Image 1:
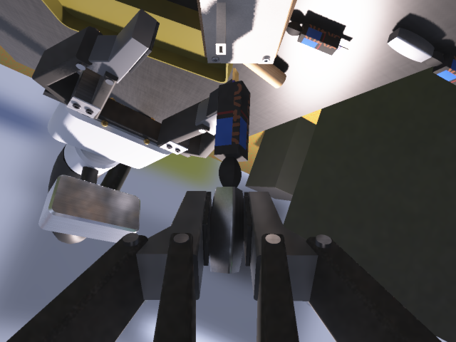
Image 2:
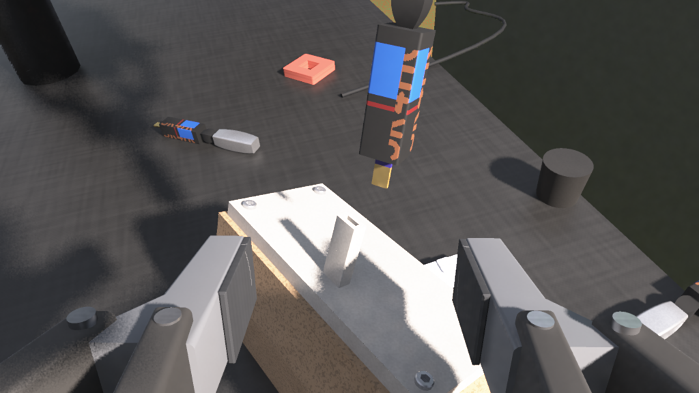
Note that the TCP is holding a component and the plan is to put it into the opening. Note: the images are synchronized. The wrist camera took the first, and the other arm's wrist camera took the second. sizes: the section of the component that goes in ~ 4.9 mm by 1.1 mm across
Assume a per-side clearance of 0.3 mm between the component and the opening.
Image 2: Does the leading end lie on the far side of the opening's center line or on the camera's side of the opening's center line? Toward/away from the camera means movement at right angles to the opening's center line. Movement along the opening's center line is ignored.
Far side

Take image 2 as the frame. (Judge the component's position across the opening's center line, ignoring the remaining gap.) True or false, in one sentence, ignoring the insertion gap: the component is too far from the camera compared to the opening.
True, it is too far from the camera.

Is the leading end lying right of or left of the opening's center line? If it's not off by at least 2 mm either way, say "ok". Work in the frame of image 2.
Right

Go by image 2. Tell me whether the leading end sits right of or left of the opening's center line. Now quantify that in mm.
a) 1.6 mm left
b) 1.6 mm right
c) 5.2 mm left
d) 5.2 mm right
d

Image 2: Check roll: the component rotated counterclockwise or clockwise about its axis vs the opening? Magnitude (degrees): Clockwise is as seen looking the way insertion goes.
Can't tell exactly from this view: probably between 9° counterclockwise and 37° counterclockwise. I'd look again from closer, or from another side.

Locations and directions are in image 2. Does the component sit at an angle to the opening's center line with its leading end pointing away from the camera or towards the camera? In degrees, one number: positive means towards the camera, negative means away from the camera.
1

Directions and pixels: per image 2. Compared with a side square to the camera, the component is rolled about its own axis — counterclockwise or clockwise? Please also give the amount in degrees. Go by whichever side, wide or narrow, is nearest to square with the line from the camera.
Hard to tell from this view: somewhere between 34° clockwise and 6° clockwise. A closer look or another angle would help.

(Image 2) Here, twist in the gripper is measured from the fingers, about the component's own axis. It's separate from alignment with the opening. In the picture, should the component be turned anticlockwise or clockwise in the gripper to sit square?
clockwise

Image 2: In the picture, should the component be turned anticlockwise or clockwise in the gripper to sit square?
clockwise
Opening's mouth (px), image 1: (220, 49)
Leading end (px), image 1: (236, 70)
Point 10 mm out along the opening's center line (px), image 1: (220, 68)
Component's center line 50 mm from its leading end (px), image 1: (230, 171)
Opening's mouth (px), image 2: (351, 220)
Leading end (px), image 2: (379, 185)
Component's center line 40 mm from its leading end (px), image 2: (404, 44)
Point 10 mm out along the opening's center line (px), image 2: (359, 191)
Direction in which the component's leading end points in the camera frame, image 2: [-0.13, 0.88, 0.46]
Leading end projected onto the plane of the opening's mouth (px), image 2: (370, 216)
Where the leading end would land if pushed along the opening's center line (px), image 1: (236, 50)

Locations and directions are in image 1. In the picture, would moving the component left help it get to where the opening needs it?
Yes

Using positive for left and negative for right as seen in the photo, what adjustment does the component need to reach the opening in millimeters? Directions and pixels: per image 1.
+7.4 mm
